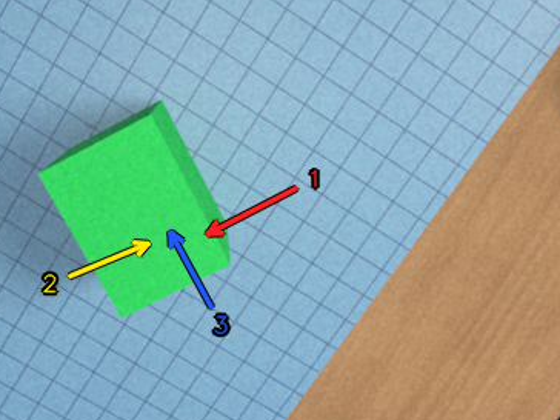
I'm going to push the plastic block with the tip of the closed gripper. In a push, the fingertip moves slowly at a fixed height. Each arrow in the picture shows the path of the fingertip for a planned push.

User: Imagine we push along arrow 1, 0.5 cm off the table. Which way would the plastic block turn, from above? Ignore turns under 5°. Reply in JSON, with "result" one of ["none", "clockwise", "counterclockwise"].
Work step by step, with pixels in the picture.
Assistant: The push goes from (295, 188) to (208, 233).
In the picture, it goes mostly left.
The center of mass is at (142, 202). Projected to the push's height, it's at (147, 189).
The push's line passes below the center of mass.
Pushing left, below the center of mass, turns it clockwise.
Answer: {"result": "clockwise"}
